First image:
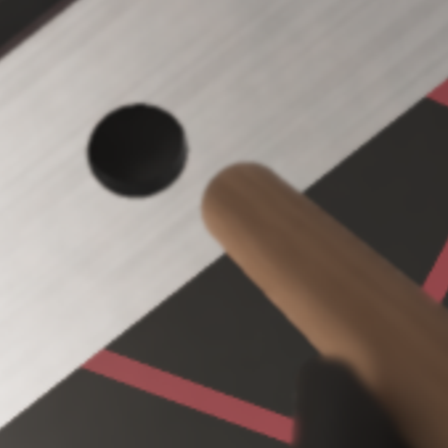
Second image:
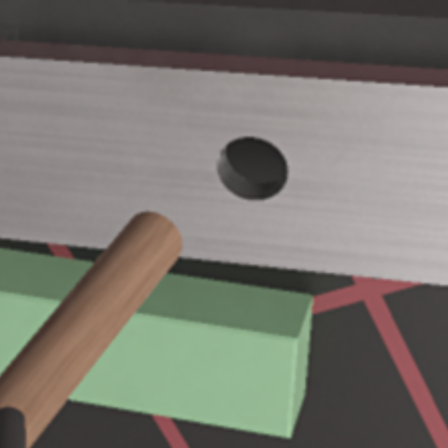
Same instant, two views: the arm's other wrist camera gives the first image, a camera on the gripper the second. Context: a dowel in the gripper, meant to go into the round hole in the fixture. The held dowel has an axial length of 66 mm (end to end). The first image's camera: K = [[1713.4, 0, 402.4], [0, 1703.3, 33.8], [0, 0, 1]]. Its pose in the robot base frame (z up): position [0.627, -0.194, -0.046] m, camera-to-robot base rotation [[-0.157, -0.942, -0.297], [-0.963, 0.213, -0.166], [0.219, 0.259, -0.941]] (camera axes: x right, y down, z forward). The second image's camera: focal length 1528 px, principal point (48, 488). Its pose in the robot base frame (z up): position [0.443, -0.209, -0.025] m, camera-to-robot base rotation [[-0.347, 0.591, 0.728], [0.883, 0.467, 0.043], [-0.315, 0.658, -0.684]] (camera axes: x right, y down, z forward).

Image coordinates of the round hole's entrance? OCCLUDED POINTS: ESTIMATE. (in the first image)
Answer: (138, 151)
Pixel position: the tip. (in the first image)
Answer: (244, 205)
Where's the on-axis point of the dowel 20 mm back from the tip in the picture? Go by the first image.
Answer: (308, 263)
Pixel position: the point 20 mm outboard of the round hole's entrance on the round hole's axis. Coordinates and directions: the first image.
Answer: (153, 220)
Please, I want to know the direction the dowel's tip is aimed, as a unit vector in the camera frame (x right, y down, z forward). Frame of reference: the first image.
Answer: [-0.35, -0.15, 0.93]
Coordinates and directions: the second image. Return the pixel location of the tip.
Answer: (154, 237)
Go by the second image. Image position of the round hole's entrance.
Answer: (252, 169)
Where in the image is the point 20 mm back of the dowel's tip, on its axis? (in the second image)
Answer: (87, 320)
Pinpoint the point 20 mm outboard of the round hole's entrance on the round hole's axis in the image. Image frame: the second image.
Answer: (219, 244)
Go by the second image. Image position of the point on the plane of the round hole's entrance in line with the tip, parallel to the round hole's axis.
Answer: (199, 147)
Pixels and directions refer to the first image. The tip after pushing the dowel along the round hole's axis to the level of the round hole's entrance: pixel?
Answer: (214, 124)
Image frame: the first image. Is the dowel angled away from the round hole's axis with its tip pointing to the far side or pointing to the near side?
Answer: far side
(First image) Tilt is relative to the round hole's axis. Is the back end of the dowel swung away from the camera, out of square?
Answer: No
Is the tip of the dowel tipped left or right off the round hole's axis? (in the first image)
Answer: left
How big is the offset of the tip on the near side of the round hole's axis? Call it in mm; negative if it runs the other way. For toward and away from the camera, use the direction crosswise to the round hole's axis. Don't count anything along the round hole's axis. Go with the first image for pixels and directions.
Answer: 0.4
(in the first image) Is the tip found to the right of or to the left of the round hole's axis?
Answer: right
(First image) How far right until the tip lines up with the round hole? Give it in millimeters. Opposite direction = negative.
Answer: -8.4
